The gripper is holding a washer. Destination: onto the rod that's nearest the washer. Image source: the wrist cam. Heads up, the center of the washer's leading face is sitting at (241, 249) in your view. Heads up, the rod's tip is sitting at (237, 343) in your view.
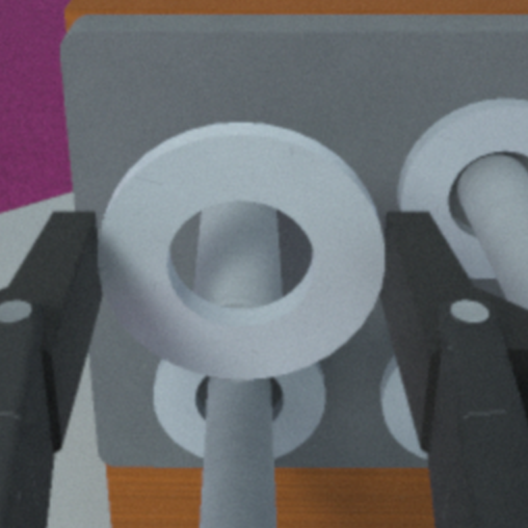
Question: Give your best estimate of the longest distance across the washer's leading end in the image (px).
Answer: 278

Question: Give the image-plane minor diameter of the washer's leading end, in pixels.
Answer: 237

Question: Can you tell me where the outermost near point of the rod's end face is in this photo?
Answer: (237, 303)

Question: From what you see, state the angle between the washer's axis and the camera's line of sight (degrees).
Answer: 32

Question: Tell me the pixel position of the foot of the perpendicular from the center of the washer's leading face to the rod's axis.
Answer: (237, 349)

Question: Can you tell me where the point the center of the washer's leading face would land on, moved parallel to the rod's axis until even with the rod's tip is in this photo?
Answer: (241, 244)

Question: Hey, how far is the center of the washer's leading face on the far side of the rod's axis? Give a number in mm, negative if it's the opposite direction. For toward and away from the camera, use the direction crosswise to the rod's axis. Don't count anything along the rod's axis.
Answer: -20.4

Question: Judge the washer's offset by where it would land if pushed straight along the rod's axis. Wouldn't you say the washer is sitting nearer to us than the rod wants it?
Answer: Yes

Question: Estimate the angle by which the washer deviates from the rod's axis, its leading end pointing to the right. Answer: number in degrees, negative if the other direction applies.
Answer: 1
